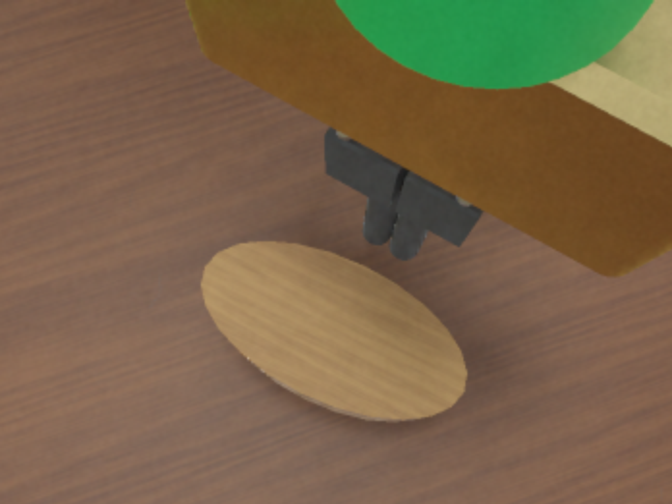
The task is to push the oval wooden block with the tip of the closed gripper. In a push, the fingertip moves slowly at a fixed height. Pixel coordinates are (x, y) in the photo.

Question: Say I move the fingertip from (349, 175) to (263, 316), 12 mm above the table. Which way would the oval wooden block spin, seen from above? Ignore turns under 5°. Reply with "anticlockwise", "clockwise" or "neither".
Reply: anticlockwise

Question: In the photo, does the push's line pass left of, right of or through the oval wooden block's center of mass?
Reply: Left of it

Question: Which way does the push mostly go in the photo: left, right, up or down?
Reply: down
